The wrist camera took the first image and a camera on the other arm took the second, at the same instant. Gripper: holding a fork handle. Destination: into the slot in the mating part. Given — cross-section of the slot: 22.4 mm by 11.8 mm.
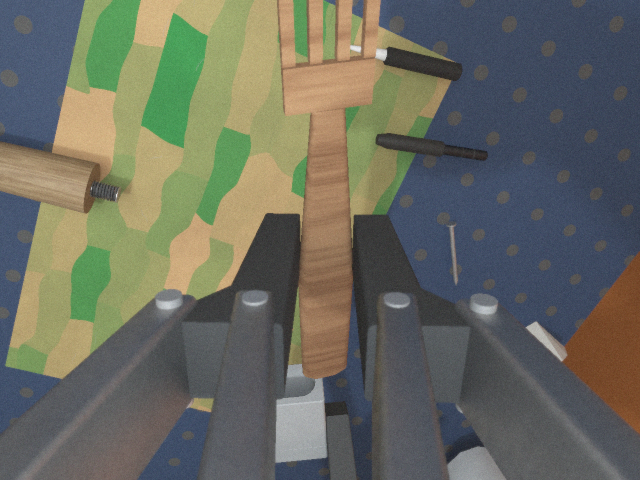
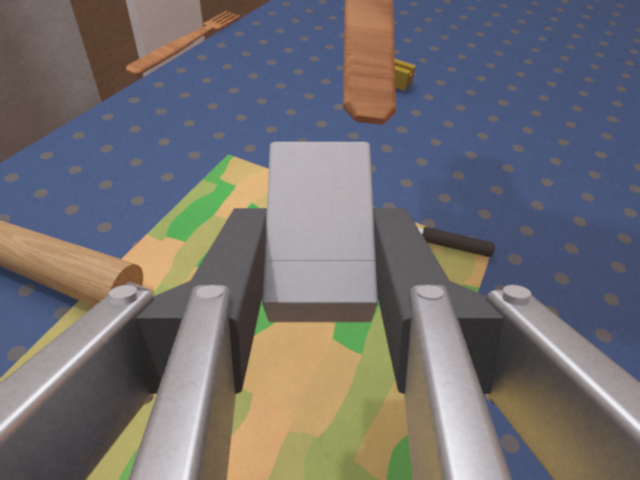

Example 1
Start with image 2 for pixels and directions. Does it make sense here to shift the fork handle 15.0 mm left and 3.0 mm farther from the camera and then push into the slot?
No. Swing the fork handle's back end 2° left and 4° farther from the camera, pivoting on its leading end. Turn it 10° clockwise, as seen from its back end. Then make that move, and guide it straight in.
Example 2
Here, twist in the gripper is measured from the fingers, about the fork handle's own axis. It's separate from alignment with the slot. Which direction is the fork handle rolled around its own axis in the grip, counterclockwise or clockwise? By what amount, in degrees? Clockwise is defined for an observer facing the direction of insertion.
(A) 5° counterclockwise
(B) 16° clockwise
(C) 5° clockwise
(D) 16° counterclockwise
D
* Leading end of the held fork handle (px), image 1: (324, 372)
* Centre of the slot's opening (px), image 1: (286, 384)
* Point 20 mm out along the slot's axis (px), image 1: (281, 353)
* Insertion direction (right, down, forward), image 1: [0.04, 0.74, 0.67]
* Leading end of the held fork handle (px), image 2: (369, 120)
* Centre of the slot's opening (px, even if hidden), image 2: (320, 159)
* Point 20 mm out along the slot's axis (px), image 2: (320, 105)
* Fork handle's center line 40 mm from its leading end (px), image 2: (369, 16)
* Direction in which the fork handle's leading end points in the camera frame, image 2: [-0.03, 0.93, -0.36]
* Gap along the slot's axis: 11.2 mm
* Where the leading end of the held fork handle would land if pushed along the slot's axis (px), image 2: (371, 151)
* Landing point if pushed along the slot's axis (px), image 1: (325, 389)
